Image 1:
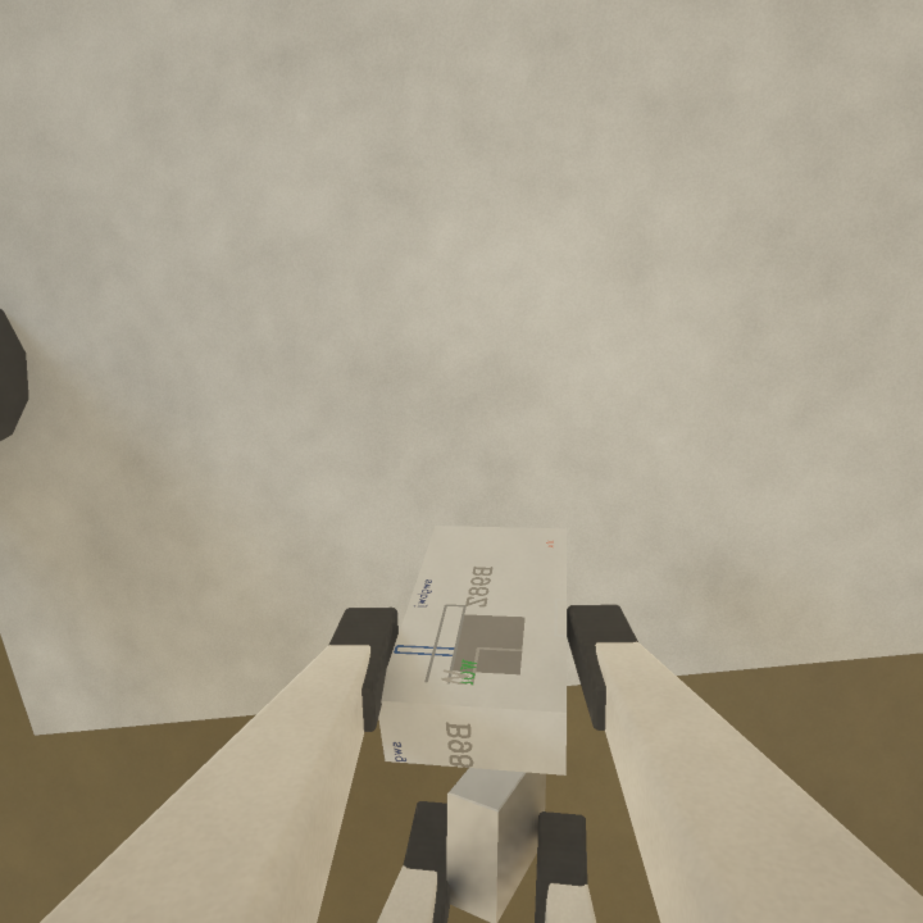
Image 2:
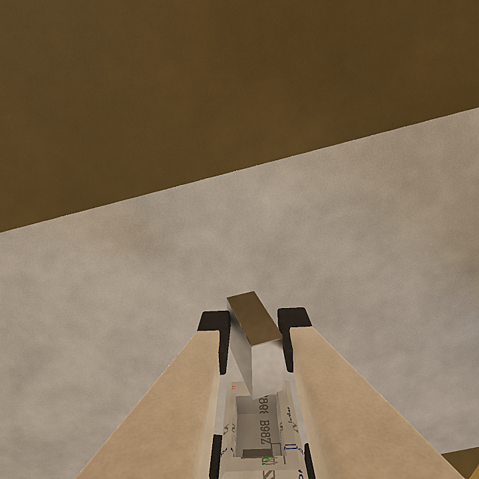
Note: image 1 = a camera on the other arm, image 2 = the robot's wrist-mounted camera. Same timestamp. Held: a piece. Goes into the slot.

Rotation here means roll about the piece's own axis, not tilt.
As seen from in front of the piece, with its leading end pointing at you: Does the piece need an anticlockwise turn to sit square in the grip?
Yes
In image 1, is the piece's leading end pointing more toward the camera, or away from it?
Toward
